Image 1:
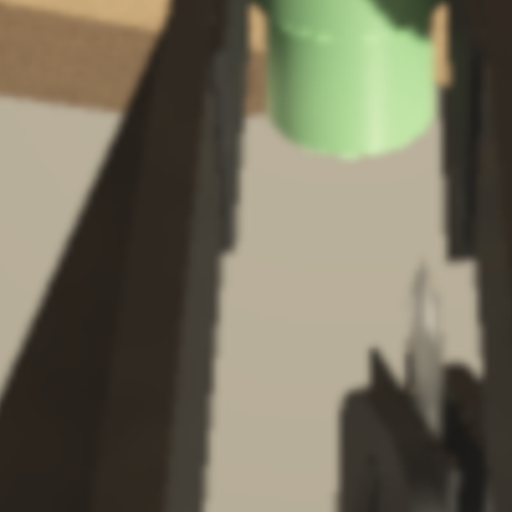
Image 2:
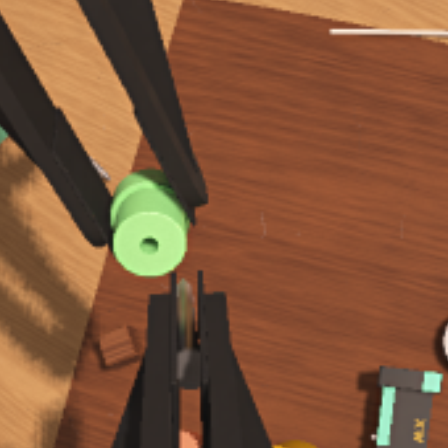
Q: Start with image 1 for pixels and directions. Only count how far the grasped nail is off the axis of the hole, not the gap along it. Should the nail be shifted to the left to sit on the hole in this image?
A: Yes

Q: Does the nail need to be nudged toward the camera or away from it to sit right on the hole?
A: Toward it

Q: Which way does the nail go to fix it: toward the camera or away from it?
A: Toward the camera, 1 mm.

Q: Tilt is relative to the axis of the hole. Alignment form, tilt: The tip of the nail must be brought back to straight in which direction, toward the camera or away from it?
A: The tip must be brought back 4° toward the camera.

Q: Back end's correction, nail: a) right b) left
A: b

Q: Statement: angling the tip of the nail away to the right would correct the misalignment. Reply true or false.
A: true
